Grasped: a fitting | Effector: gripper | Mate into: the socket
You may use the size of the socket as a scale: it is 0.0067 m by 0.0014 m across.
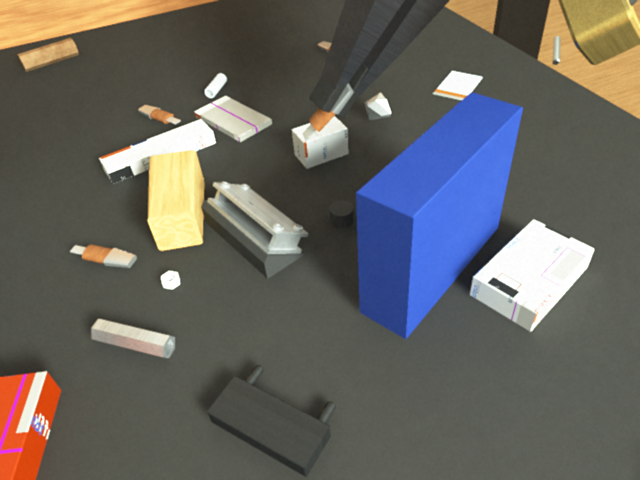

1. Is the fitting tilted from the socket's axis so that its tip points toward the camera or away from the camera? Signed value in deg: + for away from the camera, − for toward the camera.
20
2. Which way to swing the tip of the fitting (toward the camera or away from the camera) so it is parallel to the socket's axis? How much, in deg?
Toward, 20 degrees
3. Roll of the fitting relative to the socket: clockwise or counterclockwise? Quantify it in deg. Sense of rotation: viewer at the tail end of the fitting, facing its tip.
Unclear from this view: somewhere between 9 degrees clockwise and 39 degrees counterclockwise. I'd look again from closer, or from another side.
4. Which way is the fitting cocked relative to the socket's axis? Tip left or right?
Left
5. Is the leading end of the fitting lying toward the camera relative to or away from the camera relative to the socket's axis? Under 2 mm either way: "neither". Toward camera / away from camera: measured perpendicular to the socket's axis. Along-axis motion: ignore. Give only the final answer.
Away
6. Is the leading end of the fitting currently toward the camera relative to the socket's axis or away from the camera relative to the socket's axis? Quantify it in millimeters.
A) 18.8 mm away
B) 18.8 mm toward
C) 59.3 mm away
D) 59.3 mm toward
A
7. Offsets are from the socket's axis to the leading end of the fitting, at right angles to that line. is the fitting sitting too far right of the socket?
yes
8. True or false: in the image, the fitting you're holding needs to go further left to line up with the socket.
True
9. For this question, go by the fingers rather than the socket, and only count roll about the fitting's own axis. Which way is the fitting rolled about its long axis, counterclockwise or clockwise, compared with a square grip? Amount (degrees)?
Unclear from this view: probably between 23 degrees clockwise and 25 degrees counterclockwise. A closer look or another angle would help.
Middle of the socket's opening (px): [249, 202]
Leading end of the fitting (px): [304, 137]
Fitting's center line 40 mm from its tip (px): [342, 93]
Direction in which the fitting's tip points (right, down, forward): [-0.61, 0.56, 0.56]
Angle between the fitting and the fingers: 16 degrees
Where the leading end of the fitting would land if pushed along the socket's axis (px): [277, 204]
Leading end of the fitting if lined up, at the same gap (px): [276, 131]
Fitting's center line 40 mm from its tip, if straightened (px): [327, 78]
